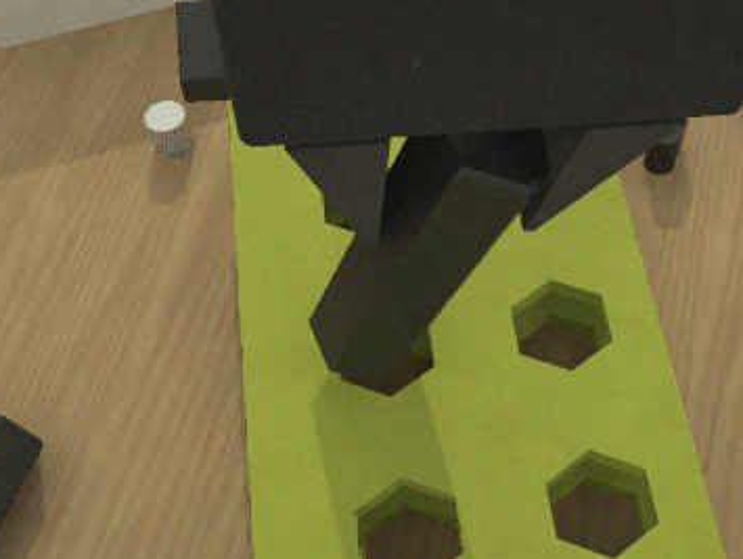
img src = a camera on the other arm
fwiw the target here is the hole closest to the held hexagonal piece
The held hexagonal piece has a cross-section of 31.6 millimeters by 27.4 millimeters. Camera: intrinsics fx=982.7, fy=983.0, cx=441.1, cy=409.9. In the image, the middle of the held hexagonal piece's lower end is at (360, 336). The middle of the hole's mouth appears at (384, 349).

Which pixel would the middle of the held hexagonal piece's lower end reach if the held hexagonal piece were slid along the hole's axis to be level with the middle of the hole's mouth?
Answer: (362, 346)

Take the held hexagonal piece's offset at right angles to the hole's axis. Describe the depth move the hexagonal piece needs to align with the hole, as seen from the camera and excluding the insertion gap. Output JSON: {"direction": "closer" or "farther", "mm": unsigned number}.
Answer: {"direction": "closer", "mm": 2.6}

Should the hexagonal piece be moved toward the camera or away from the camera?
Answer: toward the camera

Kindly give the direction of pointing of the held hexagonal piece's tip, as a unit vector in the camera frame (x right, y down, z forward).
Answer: [-0.35, 0.35, 0.87]

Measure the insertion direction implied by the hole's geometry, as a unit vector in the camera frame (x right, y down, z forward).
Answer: [0.04, 0.44, 0.90]

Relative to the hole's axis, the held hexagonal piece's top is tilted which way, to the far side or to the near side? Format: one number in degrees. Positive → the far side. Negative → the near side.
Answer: -9.2

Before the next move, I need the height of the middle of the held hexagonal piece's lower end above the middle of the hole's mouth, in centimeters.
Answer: 0.58 cm

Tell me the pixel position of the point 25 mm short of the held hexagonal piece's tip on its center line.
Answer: (386, 297)

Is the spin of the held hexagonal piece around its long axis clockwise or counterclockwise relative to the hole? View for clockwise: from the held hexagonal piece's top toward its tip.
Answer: Counterclockwise

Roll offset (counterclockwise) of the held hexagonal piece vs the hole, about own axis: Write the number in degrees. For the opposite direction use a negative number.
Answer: 17.6

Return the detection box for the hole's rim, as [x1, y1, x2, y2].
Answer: [336, 306, 433, 395]
